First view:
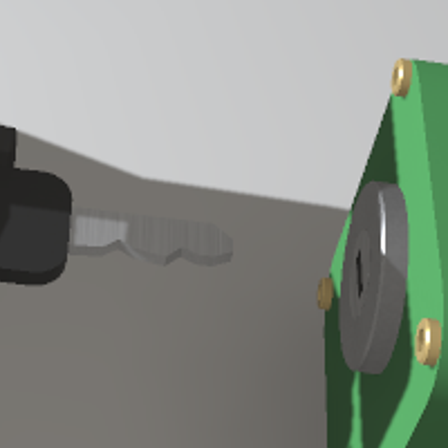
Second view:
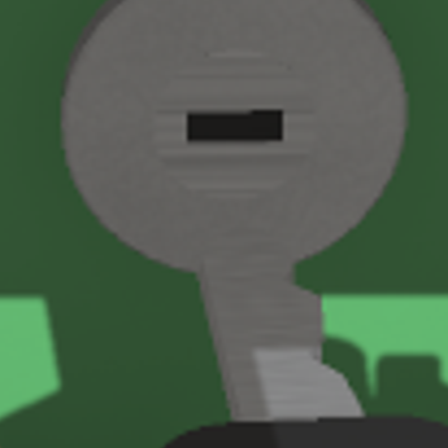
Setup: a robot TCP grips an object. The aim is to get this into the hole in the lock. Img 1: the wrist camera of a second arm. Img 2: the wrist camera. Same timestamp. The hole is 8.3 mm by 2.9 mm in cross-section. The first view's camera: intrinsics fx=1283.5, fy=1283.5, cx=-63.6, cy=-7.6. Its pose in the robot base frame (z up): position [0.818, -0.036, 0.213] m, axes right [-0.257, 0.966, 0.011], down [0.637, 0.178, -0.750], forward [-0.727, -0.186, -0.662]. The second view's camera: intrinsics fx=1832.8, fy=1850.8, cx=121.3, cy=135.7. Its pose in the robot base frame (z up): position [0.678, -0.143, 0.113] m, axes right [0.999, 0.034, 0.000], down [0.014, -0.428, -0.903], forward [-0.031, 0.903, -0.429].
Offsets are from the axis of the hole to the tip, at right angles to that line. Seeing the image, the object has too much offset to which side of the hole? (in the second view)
The left

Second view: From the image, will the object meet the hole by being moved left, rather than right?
No
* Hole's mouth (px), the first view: (359, 273)
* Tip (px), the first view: (231, 250)
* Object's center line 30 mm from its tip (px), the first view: (44, 227)
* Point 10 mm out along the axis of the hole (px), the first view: (294, 263)
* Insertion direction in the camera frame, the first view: [0.98, 0.14, -0.14]
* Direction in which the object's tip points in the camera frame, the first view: [0.99, 0.10, -0.10]
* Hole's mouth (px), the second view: (234, 126)
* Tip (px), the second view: (246, 243)
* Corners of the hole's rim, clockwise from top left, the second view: (186, 111), (283, 110), (282, 141), (186, 142)
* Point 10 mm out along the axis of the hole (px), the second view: (245, 179)
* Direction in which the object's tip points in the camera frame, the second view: [-0.08, -0.43, 0.90]
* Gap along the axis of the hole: 20 mm
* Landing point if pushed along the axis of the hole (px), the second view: (225, 130)
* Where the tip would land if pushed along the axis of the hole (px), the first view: (358, 271)

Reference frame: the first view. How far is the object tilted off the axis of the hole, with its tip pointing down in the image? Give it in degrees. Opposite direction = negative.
-2

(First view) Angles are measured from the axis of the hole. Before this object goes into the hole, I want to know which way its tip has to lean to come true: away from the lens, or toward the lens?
Toward the lens

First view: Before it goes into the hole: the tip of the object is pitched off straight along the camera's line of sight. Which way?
Away from the lens

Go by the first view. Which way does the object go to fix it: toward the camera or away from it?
Toward the camera, 1 mm.

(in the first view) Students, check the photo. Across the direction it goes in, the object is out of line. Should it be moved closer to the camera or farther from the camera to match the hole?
Closer
